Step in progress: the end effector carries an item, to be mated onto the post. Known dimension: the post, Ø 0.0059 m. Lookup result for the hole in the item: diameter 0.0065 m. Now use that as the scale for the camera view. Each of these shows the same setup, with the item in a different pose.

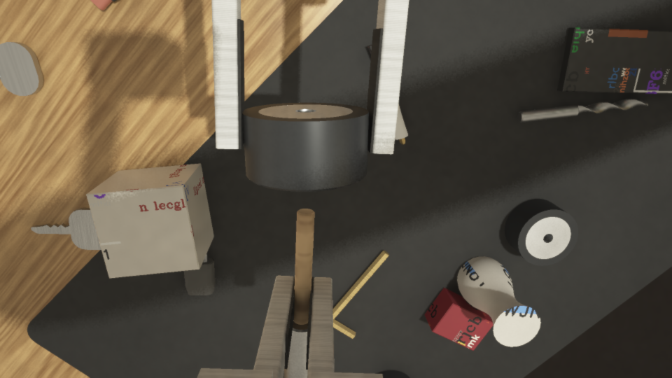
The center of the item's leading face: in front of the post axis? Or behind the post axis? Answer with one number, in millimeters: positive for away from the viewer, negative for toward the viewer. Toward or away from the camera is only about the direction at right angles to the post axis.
4.5
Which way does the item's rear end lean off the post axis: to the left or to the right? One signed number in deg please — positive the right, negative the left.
-3
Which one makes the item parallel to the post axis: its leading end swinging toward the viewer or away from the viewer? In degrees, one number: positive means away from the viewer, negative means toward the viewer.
0

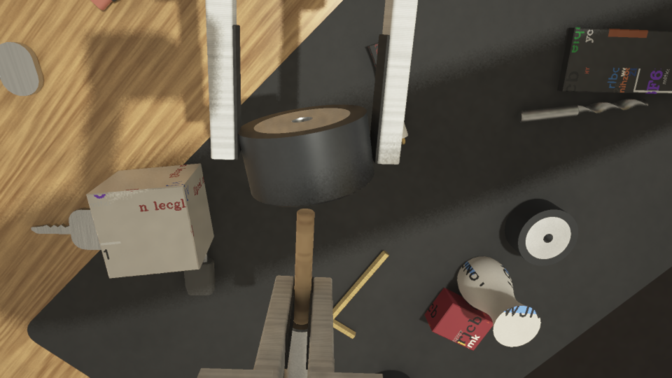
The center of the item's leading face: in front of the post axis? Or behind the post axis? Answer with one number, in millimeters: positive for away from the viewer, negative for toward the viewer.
-0.6
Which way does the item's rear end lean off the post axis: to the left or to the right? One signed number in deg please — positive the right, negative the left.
-12
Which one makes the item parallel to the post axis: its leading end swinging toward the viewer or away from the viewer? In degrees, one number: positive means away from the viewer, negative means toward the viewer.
-3
